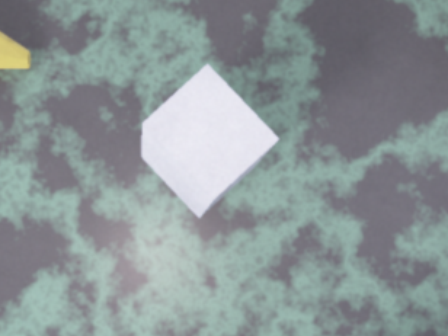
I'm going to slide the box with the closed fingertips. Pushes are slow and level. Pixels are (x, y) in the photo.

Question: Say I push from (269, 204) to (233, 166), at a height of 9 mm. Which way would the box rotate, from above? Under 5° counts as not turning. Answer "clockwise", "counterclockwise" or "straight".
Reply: counterclockwise
